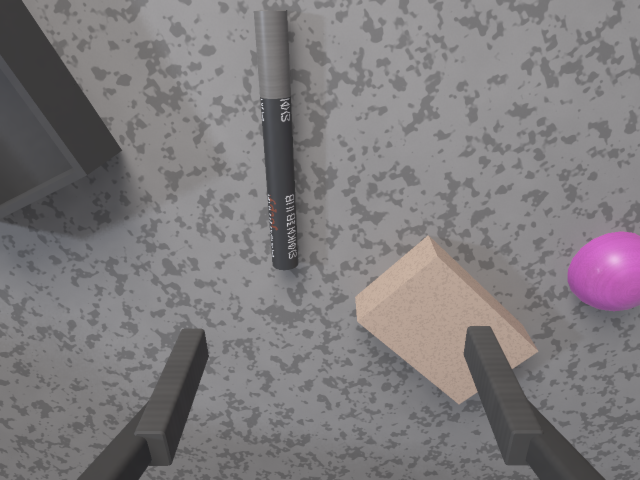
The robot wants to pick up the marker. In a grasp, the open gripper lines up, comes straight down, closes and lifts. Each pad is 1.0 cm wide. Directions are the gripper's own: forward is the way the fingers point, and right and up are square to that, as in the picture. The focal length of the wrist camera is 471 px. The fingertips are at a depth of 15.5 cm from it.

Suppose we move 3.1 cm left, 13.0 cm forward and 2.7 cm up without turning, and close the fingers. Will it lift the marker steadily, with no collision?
Yes
